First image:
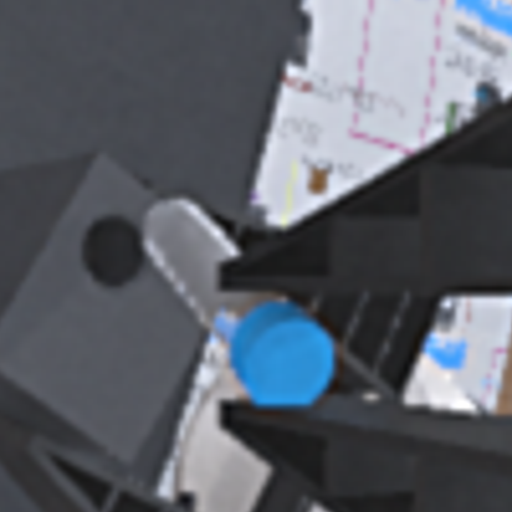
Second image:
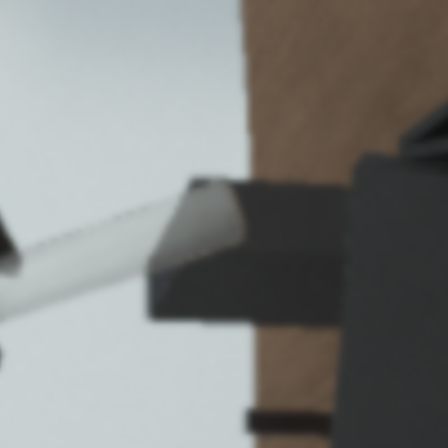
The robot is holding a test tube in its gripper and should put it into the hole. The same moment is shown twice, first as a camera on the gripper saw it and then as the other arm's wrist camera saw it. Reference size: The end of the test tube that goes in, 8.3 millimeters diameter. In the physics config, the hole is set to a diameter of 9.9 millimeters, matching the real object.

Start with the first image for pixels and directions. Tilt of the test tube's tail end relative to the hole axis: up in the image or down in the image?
Down
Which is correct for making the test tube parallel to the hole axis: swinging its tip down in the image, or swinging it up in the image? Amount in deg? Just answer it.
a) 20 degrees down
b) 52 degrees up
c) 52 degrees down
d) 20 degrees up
a
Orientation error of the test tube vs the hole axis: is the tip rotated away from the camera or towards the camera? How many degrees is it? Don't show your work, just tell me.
12 degrees away
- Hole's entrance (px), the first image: [116, 250]
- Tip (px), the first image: [171, 228]
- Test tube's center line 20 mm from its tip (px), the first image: [220, 285]
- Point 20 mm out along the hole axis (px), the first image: [185, 248]
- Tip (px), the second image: [235, 208]
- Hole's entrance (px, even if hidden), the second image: [355, 237]
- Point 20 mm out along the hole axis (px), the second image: [199, 225]
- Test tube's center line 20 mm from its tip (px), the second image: [92, 258]
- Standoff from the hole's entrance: 0.0156 m
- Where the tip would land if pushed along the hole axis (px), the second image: [357, 218]
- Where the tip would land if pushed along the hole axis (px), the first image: [118, 232]
